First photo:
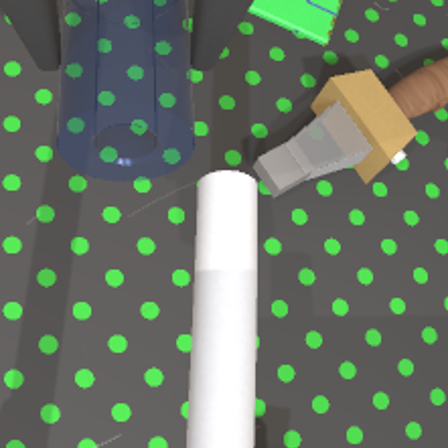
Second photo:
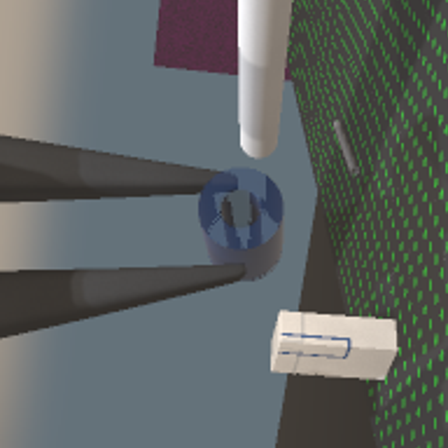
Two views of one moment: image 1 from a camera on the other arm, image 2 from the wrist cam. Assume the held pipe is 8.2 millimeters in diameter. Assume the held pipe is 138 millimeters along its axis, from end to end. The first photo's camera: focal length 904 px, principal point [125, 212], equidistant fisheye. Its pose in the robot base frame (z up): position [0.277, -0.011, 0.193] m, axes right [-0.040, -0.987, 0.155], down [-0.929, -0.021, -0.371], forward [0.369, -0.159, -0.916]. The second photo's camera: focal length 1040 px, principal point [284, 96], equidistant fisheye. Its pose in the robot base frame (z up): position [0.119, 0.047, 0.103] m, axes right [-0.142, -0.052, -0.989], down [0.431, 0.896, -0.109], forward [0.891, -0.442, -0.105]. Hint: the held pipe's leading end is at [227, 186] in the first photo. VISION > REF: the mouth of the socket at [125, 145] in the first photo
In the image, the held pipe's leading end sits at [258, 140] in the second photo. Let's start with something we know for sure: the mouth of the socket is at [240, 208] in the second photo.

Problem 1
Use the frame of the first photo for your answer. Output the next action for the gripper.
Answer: Swing the held pipe's tail end 4° to the right, pivoting on its tip. Move the held pipe 13.7 mm to the left and 6.1 mm nearer to the camera. Then push it straight in.
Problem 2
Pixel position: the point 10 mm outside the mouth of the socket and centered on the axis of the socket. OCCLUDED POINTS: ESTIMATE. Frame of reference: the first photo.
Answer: [125, 210]
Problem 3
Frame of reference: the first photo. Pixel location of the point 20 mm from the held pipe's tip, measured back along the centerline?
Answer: [224, 321]
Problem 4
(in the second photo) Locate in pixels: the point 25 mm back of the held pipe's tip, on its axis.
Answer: [260, 103]
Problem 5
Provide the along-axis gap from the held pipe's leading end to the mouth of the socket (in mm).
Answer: 3.2 mm
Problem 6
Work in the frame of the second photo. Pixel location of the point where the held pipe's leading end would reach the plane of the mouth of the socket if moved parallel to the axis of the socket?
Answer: [259, 145]
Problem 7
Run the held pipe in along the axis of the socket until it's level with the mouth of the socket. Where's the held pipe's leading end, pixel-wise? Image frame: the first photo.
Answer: [226, 166]
